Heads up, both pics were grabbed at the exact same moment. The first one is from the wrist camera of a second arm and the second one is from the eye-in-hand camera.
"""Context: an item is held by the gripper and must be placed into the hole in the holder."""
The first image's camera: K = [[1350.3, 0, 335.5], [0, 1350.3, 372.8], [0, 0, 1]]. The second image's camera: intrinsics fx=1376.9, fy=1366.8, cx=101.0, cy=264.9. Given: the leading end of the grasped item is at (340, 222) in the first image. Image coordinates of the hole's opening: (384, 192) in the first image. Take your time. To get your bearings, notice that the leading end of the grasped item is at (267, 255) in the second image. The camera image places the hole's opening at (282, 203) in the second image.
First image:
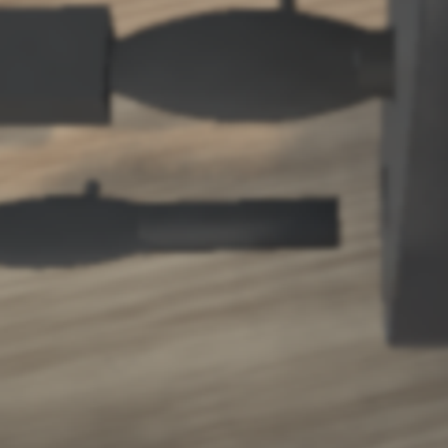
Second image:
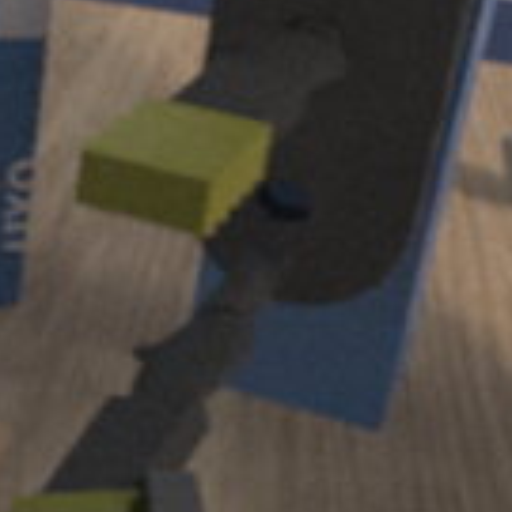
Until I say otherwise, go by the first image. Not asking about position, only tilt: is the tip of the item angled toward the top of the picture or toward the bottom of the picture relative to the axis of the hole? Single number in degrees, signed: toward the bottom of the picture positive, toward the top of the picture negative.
-1
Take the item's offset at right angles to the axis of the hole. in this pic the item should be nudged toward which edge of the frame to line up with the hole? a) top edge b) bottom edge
a
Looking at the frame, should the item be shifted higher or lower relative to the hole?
Higher
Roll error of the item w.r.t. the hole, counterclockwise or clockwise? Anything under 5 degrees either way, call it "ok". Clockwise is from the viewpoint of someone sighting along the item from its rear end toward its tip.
Counterclockwise
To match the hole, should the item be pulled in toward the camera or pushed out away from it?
Pulled in
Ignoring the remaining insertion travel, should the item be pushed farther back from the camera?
No.
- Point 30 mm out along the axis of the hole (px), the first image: (68, 195)
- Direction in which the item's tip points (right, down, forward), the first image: [1.00, -0.03, -0.01]
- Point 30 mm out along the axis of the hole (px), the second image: (207, 295)
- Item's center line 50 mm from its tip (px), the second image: (120, 467)
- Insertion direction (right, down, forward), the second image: [0.36, -0.35, 0.86]
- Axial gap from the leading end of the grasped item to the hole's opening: 4 mm
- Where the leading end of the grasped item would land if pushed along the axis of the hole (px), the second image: (276, 243)
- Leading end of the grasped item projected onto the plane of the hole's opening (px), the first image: (382, 222)
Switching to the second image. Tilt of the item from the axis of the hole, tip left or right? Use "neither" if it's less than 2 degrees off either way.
neither
